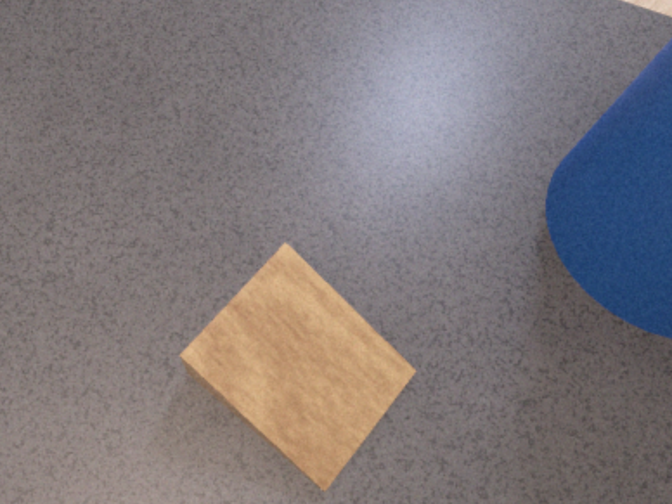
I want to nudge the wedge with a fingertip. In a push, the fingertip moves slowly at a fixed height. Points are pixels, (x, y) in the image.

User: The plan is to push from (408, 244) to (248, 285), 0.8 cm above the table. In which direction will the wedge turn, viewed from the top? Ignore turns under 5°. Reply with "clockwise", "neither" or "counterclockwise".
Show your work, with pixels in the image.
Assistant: In the image, it goes mostly left.
The center of mass is at (285, 353).
The push's line passes above the center of mass.
Pushing left, above the center of mass, turns it counterclockwise.
Answer: counterclockwise
